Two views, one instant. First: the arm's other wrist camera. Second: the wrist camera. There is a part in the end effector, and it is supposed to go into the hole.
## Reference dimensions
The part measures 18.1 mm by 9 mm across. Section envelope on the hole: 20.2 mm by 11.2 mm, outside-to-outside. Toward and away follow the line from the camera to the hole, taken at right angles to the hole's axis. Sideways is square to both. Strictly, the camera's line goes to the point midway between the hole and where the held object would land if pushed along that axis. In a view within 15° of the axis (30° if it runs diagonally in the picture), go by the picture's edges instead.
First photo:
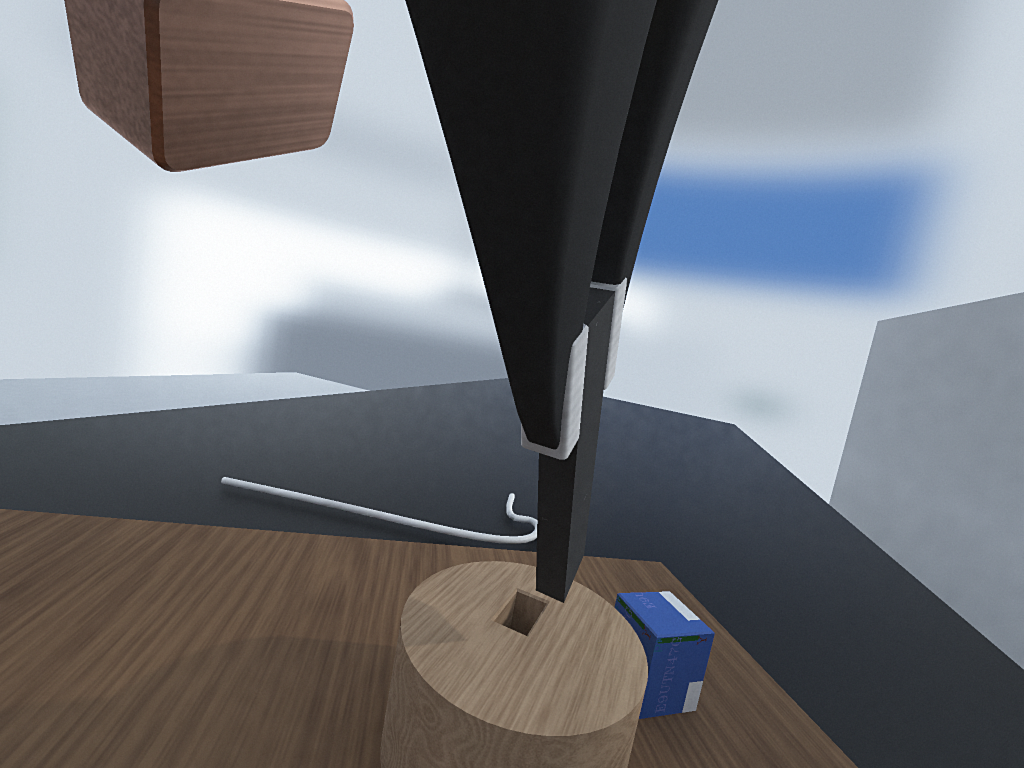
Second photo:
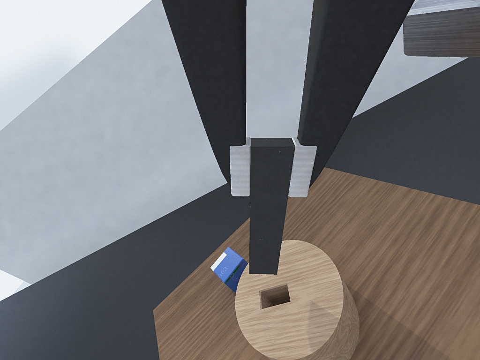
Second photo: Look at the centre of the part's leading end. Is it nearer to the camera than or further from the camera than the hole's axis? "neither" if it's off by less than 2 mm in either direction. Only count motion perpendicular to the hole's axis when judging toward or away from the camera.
Further
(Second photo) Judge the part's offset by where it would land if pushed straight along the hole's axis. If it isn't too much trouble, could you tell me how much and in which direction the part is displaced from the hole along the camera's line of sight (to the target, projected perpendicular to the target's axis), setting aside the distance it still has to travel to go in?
7.7 mm away from the camera
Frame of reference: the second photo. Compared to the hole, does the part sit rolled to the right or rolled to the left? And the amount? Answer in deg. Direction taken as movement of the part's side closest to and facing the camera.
Left, 2 degrees
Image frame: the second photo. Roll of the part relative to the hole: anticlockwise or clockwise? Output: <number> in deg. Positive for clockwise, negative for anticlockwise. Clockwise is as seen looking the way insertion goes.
2
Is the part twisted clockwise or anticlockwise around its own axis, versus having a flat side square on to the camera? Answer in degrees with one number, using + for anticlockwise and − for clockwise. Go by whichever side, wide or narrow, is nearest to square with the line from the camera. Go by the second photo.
6
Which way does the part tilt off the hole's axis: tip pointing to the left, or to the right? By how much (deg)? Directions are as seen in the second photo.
Left, 24 degrees
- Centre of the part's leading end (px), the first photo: [560, 571]
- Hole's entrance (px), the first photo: [521, 610]
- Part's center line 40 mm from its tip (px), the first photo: [567, 480]
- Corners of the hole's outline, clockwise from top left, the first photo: [517, 589], [547, 601], [526, 634], [493, 619]
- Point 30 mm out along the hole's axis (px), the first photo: [538, 523]
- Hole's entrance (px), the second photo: [274, 296]
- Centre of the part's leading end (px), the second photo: [262, 267]
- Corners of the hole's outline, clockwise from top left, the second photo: [260, 291], [286, 283], [290, 301], [261, 308]
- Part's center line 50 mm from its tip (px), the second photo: [266, 211]
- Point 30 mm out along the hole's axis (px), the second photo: [253, 273]
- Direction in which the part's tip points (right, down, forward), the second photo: [0.02, 0.83, 0.55]
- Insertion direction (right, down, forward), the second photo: [0.50, 0.71, 0.48]
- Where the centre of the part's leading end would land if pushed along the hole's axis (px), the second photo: [274, 280]
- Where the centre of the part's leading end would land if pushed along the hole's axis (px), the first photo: [550, 624]
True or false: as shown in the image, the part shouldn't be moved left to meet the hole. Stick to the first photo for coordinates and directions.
False
